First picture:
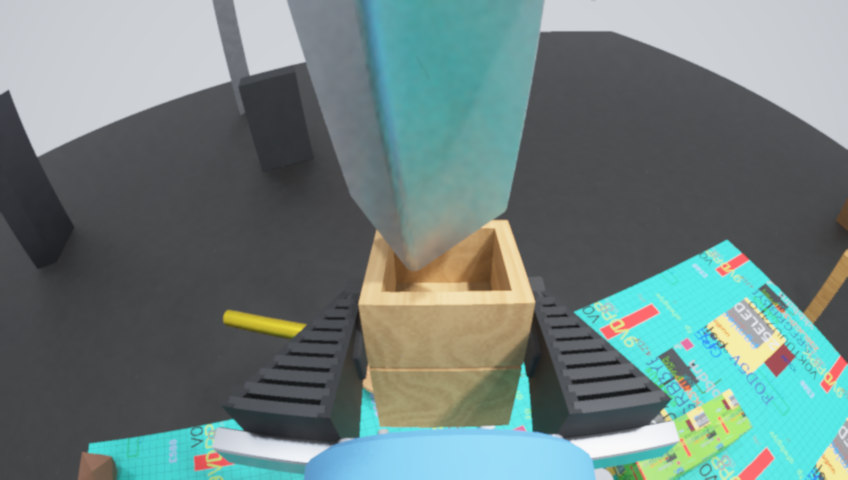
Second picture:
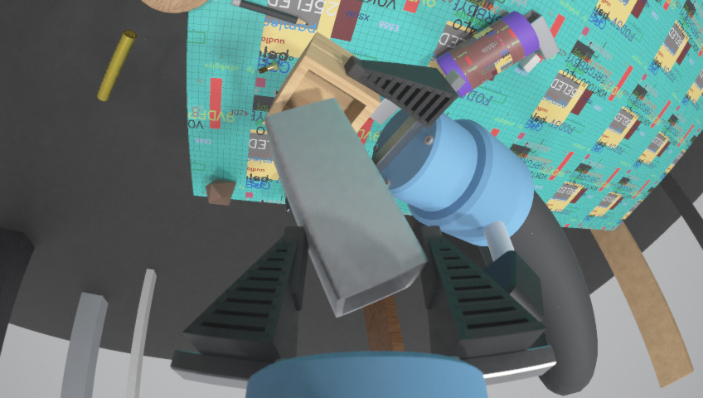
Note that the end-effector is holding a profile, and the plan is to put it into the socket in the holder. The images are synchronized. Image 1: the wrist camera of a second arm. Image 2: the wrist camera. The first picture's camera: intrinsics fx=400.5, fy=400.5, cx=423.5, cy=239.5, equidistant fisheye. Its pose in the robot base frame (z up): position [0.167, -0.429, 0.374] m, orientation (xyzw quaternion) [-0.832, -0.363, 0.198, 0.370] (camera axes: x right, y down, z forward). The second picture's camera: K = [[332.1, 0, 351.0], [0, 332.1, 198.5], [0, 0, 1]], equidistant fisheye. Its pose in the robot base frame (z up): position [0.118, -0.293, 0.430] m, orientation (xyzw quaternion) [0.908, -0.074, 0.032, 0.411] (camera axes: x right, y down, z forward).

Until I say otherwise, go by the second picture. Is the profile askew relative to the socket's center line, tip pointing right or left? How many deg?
28° left
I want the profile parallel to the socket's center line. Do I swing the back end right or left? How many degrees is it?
28° left
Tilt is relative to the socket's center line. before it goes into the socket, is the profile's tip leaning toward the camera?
yes
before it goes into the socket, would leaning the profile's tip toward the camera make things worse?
yes
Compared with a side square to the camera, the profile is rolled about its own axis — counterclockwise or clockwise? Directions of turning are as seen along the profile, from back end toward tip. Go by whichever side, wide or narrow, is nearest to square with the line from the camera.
Clockwise
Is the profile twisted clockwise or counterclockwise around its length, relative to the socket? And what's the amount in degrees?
36° counterclockwise
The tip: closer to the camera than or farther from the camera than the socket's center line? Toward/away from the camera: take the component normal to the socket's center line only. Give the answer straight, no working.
Farther
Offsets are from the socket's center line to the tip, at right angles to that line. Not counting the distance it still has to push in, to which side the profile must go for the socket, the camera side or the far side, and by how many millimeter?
To the camera side, 3.0 mm.
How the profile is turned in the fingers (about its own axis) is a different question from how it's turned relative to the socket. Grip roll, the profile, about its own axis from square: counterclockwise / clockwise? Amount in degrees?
4° clockwise
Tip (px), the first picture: (426, 198)
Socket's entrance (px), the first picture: (445, 256)
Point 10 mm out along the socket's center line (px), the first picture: (445, 222)
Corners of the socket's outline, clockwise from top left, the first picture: (392, 228), (495, 227), (512, 290), (380, 292)
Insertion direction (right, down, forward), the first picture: [0.02, 0.86, 0.50]
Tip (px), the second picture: (303, 131)
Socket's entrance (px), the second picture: (319, 113)
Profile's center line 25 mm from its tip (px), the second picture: (324, 177)
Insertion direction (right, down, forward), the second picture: [0.00, -0.65, 0.76]
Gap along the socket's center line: 14.8 mm
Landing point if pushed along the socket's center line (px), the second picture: (307, 116)
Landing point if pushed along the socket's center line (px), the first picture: (427, 248)
